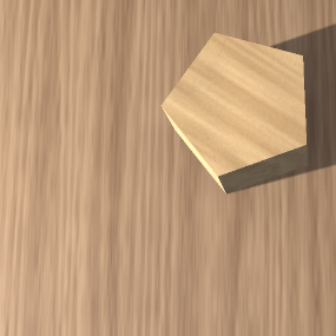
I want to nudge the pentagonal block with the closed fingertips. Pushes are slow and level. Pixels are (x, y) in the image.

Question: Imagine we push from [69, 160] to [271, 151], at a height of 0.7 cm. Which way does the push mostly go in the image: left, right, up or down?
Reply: right

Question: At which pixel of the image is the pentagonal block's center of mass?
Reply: [244, 115]

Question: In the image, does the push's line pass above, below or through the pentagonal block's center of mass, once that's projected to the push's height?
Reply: Below it

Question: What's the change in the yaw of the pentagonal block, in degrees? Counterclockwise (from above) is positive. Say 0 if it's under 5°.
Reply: 39
